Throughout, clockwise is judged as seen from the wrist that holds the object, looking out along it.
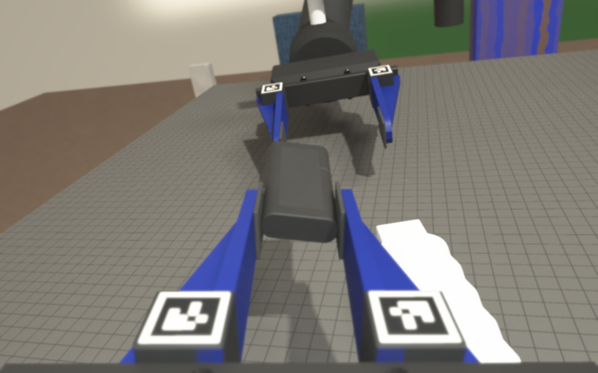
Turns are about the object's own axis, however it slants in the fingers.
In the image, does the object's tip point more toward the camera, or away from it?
away
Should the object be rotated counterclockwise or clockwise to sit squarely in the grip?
counterclockwise
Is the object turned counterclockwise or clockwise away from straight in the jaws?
clockwise
